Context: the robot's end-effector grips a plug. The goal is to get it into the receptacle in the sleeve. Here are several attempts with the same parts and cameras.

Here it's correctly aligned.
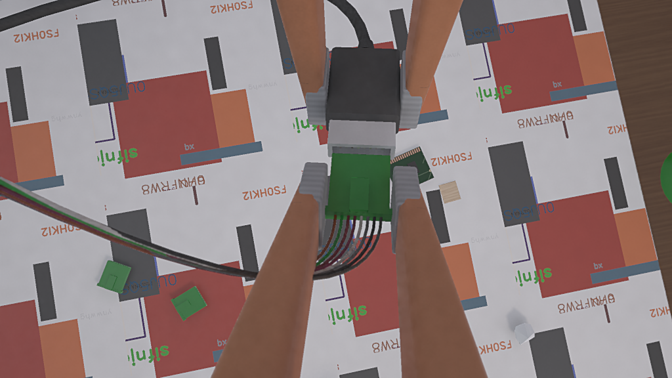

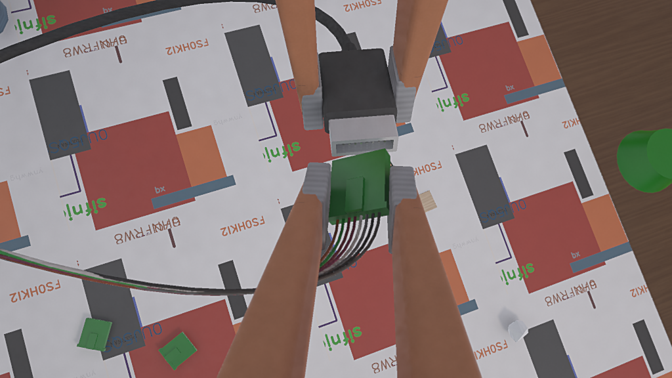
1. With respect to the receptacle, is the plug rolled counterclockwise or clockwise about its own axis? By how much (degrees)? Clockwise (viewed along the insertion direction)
Counterclockwise, 26 degrees
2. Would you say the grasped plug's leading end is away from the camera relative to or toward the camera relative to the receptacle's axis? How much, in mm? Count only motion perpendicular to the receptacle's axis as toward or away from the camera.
Toward, 0.3 mm
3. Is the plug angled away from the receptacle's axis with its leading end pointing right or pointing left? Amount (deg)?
Right, 9 degrees
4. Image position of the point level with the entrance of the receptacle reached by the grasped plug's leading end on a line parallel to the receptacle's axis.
(359, 147)
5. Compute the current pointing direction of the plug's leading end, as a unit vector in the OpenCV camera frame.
[0.06, -0.85, 0.52]

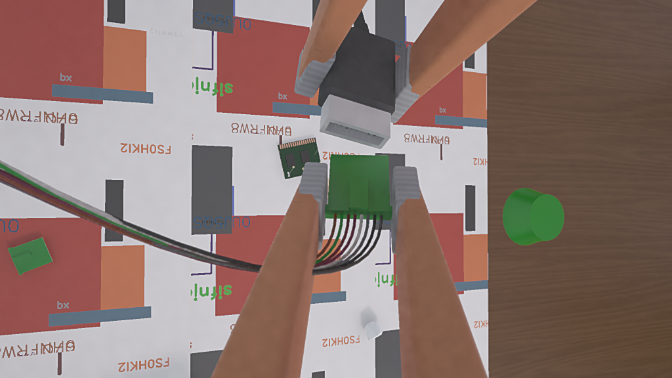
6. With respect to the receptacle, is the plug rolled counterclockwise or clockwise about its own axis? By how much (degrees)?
Counterclockwise, 22 degrees
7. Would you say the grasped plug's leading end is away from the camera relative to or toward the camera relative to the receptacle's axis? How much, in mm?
Away, 6.0 mm
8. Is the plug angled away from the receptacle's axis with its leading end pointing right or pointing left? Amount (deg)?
Left, 1 degree
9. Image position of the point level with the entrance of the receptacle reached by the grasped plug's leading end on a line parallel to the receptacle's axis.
(359, 145)
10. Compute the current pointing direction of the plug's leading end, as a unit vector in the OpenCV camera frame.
[0.04, -0.82, 0.57]
